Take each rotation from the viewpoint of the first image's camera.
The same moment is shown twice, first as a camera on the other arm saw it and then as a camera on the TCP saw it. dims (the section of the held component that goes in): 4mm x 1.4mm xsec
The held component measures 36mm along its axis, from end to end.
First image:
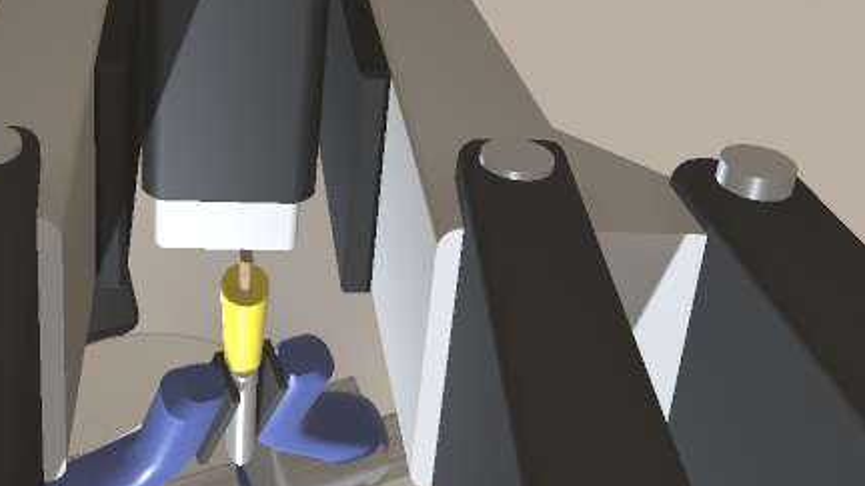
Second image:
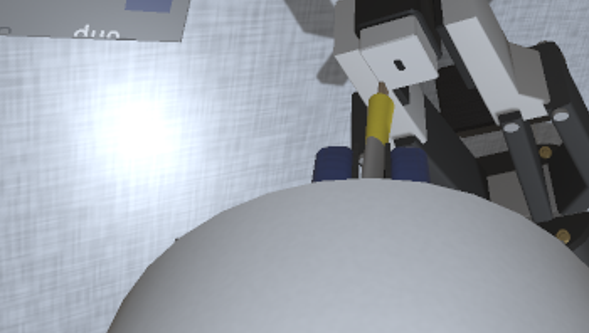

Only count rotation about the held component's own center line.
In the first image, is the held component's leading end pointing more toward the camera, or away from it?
toward

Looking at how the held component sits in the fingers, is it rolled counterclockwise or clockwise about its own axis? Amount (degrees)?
22 degrees clockwise
